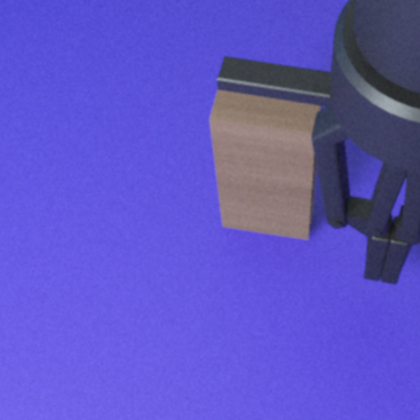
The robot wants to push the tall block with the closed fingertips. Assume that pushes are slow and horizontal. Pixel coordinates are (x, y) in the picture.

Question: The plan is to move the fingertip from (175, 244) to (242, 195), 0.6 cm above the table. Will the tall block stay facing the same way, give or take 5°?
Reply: No.

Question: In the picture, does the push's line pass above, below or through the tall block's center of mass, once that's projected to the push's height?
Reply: Above it

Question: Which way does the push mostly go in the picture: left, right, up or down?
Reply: right
